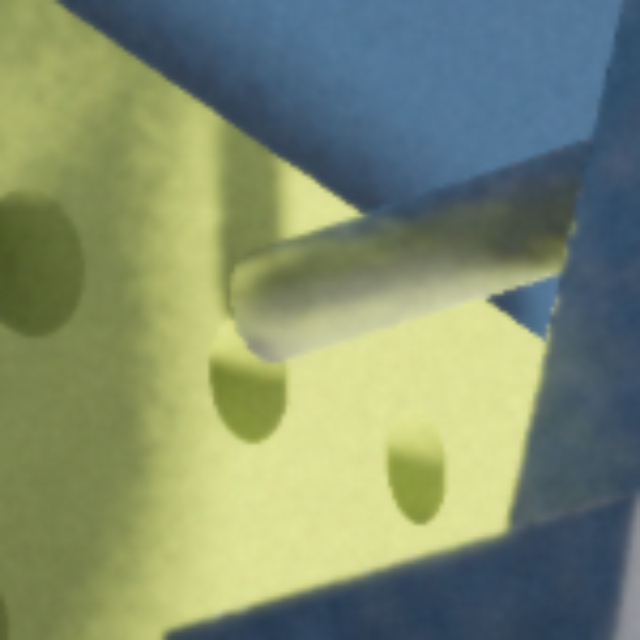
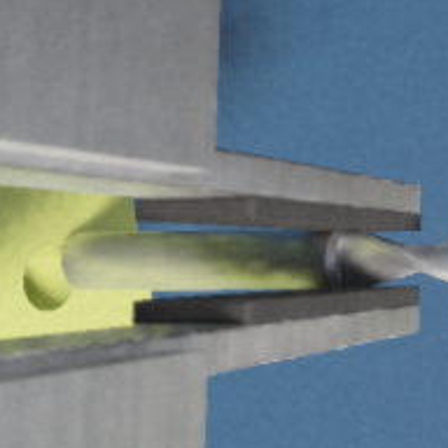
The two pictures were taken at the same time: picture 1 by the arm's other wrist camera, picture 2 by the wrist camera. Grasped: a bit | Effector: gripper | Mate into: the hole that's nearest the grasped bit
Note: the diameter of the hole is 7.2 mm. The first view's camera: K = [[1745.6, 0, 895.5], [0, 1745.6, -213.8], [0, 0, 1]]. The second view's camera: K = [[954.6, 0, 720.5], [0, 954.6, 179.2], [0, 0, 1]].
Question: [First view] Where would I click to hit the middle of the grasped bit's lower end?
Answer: (257, 308)
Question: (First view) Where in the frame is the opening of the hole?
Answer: (250, 377)
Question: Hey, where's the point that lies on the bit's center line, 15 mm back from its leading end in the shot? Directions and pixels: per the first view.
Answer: (485, 234)
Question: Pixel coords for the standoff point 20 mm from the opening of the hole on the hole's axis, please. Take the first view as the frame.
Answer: (568, 294)
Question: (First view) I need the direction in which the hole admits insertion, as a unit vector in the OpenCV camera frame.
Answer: [-0.94, 0.29, 0.20]
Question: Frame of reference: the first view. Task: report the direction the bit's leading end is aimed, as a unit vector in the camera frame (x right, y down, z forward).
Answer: [-0.92, 0.34, 0.19]
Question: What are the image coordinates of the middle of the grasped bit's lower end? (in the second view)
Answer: (78, 261)
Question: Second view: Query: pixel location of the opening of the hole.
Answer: (51, 278)
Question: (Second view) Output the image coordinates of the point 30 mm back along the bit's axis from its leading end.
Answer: (339, 259)
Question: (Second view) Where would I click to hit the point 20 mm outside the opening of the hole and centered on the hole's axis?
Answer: (225, 284)
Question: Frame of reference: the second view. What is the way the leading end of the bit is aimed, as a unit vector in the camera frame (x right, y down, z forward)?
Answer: [-1.00, 0.01, 0.08]
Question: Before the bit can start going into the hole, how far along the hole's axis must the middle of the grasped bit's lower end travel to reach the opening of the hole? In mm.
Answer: 0.3 mm
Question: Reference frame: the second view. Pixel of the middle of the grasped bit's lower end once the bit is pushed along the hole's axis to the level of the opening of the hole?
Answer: (76, 260)
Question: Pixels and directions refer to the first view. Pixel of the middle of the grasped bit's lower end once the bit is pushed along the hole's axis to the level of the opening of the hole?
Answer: (253, 309)
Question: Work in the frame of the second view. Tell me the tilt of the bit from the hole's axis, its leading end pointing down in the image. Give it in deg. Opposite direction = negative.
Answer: 2
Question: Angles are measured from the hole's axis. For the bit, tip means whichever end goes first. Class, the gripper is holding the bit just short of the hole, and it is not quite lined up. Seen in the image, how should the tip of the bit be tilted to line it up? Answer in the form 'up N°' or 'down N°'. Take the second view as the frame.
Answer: up 2°
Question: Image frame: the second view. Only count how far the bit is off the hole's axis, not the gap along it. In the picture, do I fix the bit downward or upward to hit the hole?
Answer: Fix it downward in the picture.
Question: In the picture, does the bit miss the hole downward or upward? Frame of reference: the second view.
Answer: It misses upward in the picture.
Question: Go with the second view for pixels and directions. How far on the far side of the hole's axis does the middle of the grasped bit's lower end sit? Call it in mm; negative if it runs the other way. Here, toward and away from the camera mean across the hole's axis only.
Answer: 3.3
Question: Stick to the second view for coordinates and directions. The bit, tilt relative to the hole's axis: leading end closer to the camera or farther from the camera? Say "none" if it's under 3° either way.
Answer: none
